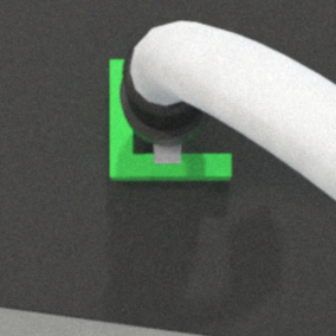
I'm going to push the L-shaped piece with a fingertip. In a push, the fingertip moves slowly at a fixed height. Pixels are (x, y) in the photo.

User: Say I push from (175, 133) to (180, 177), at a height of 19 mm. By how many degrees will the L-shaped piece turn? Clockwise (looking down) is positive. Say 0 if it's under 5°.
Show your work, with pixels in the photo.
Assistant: In the photo, it goes mostly down.
The center of mass is at (149, 142).
The push's line passes right of the center of mass.
Pushing down, right of the center of mass, turns it clockwise.
Answer: 12
